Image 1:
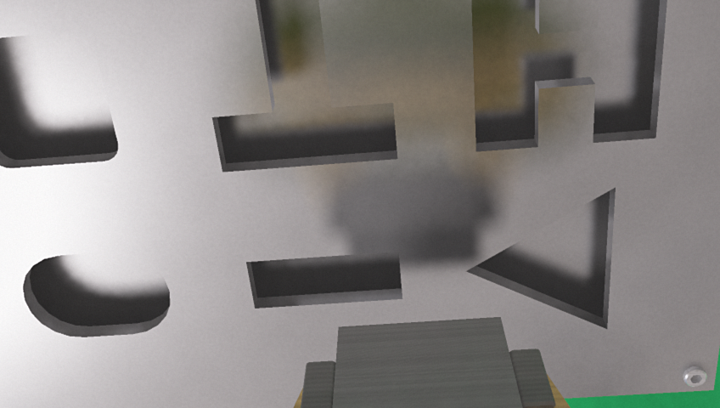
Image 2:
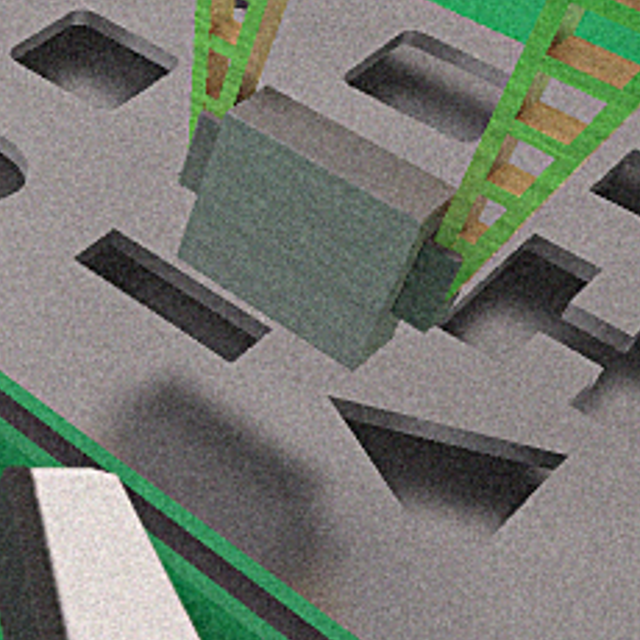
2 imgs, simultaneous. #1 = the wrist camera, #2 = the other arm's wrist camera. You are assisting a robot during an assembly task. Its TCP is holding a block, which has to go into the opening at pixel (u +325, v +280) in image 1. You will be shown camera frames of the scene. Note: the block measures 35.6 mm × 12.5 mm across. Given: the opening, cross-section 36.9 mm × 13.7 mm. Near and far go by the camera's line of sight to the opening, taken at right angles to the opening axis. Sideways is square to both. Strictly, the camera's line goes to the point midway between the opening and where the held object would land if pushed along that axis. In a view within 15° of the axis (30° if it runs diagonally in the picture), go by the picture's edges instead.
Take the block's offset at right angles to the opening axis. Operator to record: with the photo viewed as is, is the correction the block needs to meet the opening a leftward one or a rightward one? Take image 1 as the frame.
Leftward
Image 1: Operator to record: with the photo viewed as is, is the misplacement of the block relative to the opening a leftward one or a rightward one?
Rightward
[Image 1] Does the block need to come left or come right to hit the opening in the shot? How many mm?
Left, 22.5 mm
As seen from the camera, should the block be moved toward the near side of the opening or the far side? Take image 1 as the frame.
near
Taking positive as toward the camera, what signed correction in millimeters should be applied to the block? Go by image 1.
+3.0 mm
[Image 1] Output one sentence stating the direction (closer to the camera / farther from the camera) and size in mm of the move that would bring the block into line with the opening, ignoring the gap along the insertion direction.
Move it 3.0 mm closer to the camera.
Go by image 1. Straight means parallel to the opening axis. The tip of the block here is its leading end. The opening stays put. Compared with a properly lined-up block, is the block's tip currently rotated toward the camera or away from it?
The tip is rotated 2.2° away from the camera.
